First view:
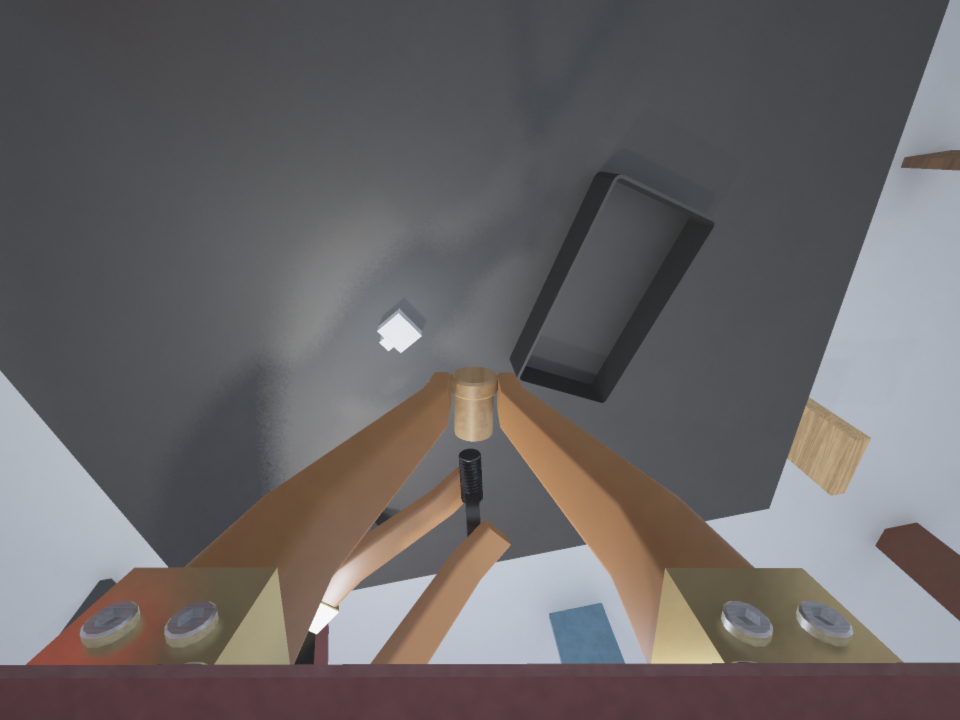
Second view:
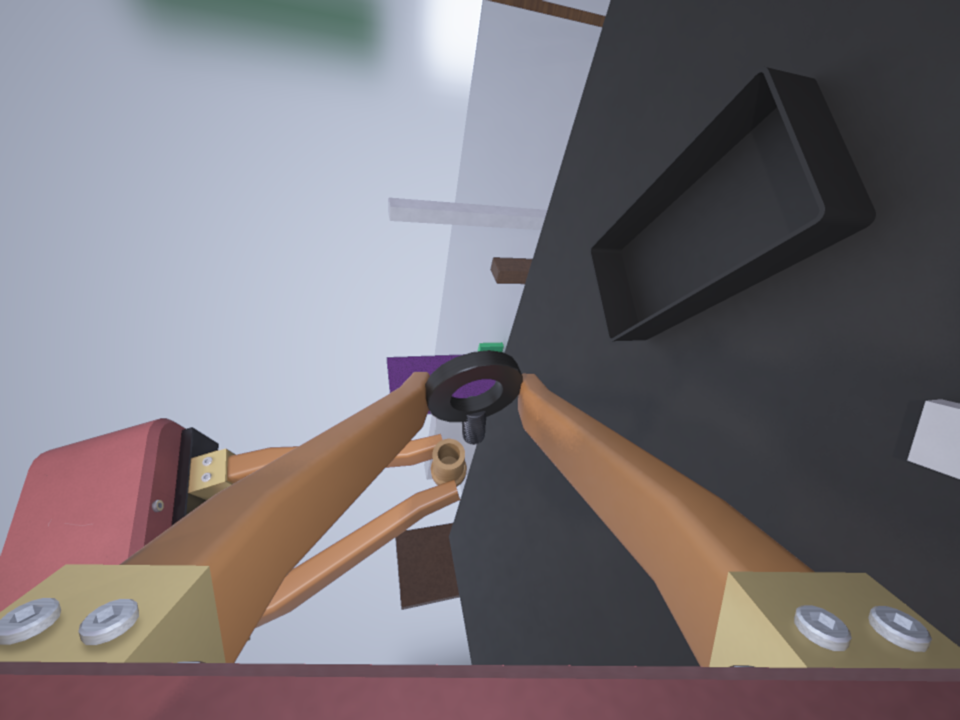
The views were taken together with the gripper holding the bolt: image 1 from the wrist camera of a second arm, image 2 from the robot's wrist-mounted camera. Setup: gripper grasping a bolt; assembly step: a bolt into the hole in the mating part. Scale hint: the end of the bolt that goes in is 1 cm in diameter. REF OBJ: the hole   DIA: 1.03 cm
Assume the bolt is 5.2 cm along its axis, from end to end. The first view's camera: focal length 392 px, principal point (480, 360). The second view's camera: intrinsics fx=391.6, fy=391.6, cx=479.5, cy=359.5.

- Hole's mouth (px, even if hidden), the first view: (473, 431)
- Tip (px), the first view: (469, 454)
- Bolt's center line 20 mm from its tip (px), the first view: (471, 493)
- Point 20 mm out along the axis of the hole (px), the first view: (473, 474)
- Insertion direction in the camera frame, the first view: [0.01, -0.94, -0.34]
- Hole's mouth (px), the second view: (448, 453)
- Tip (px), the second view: (473, 434)
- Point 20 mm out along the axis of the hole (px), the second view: (448, 435)
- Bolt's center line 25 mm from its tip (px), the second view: (474, 403)
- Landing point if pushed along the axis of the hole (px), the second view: (471, 450)
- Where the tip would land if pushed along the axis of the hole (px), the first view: (469, 418)

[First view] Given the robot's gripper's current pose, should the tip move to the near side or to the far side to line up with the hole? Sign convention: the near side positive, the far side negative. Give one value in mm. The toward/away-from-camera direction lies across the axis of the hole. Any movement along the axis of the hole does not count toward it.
10.4

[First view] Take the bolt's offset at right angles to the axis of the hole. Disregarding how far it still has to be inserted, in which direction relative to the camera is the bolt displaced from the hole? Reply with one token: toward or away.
away

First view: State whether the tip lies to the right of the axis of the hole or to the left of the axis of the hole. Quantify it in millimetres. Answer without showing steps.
1.6 mm left

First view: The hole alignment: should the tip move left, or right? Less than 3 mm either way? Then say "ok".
ok

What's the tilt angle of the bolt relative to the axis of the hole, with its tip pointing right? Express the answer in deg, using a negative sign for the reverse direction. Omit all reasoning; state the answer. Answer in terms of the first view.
-3

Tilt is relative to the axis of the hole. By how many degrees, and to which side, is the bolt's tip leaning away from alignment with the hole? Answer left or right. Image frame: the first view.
3 degrees, left

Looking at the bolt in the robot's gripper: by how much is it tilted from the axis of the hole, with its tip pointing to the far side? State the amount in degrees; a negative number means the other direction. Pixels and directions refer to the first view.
2

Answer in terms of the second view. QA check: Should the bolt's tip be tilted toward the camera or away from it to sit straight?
The tip should be tilted 2° away from the camera.

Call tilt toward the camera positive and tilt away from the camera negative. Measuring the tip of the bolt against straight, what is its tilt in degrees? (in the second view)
+2°
